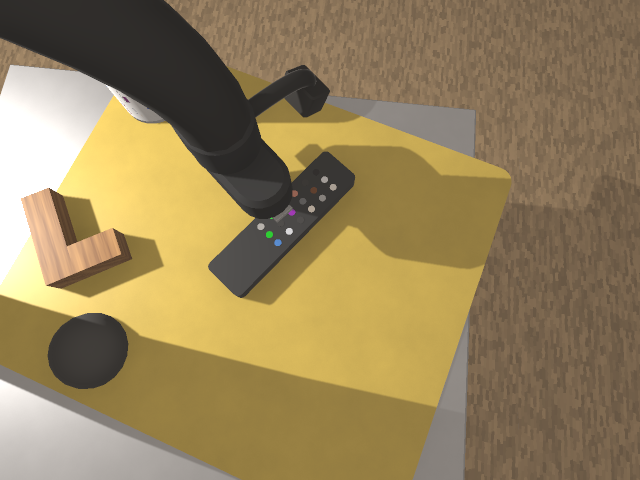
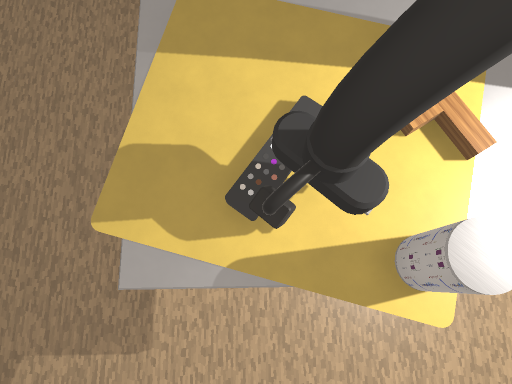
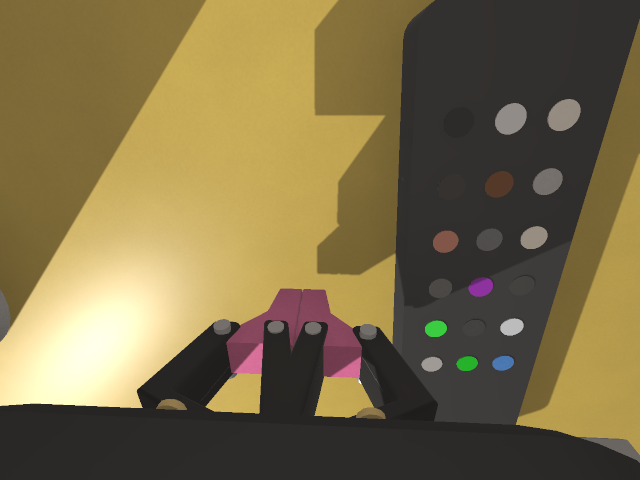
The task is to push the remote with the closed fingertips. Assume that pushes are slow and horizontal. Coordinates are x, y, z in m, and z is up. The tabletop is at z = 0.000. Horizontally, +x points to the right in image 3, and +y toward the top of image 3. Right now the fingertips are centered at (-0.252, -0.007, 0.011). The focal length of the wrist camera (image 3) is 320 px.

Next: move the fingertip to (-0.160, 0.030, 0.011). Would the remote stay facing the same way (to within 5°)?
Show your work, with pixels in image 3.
The push goes from (303, 302) to (622, 204).
In image 3, it goes mostly right.
The center of mass is at (464, 300).
The push's line passes above the center of mass.
Pushing right, above the center of mass, turns it clockwise.
Answer: No.

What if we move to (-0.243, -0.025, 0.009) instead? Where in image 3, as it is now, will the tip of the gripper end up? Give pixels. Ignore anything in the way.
(329, 338)

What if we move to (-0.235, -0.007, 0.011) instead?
(351, 304)
